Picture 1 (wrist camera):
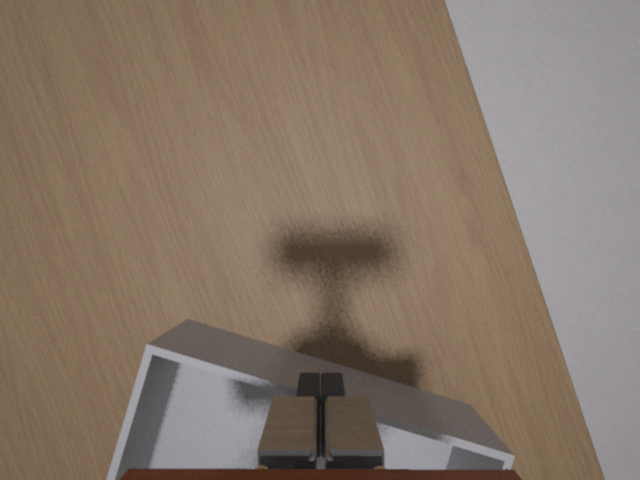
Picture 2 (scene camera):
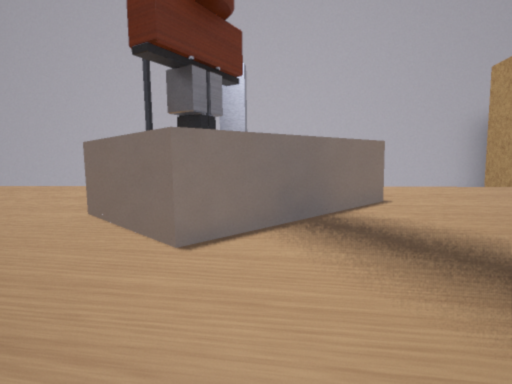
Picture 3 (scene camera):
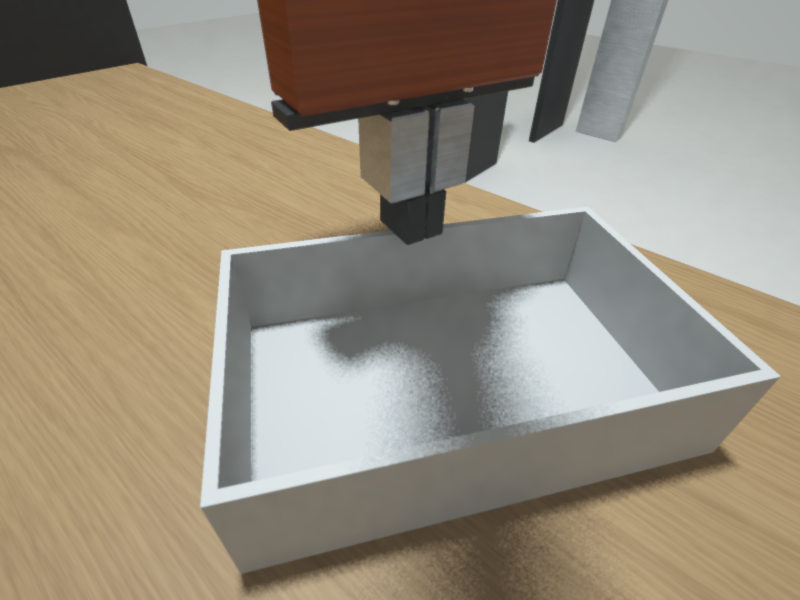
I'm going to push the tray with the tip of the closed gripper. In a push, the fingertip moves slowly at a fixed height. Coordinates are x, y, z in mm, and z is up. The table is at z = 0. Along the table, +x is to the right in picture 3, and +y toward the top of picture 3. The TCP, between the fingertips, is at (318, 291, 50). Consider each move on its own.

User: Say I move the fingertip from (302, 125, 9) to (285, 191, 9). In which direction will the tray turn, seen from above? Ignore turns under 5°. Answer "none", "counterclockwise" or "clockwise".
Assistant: clockwise

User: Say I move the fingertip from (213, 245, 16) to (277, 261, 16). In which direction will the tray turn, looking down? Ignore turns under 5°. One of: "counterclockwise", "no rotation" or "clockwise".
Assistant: clockwise
